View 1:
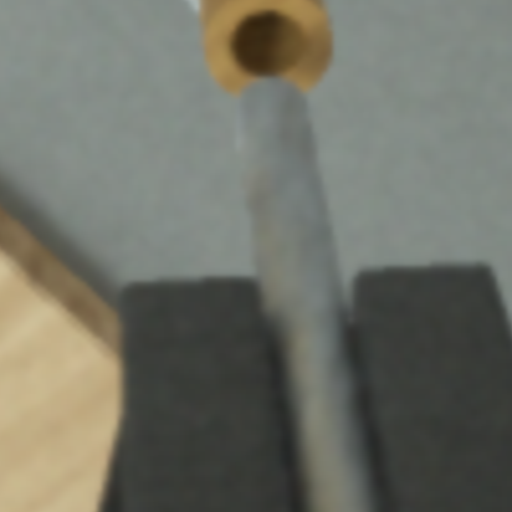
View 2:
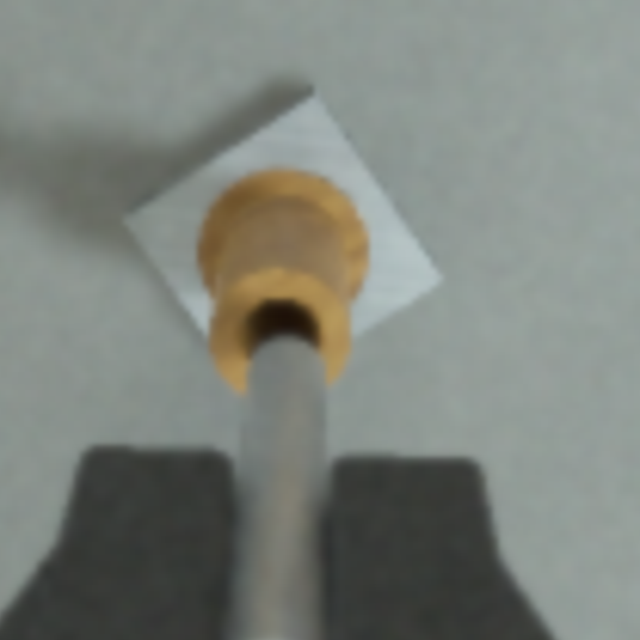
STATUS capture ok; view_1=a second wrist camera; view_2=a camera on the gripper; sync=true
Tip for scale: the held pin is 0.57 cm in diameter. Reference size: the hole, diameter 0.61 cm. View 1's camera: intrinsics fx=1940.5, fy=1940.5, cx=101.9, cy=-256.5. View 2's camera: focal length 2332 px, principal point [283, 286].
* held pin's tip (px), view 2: [286, 374]
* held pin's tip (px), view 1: [270, 107]
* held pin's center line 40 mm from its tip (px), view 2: [277, 591]

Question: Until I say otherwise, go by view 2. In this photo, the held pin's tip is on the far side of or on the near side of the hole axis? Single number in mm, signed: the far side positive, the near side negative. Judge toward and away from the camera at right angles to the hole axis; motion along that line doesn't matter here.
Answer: -0.1
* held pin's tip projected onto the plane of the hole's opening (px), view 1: [261, 48]
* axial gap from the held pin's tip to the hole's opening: 9.5 mm

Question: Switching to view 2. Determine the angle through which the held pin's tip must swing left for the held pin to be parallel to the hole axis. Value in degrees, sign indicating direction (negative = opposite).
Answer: 0
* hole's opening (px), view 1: [268, 46]
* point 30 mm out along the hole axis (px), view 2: [273, 476]
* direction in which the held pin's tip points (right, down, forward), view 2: [0.01, -0.26, 0.97]
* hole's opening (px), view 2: [279, 337]

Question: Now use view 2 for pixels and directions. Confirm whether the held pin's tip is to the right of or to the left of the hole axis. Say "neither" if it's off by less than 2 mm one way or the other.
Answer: neither

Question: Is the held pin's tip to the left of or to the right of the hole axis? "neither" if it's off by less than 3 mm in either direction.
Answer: neither
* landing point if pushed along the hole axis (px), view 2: [288, 336]
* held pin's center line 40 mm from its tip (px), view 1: [330, 464]
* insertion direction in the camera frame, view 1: [0.00, -0.33, 0.94]
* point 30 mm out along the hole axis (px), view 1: [304, 259]
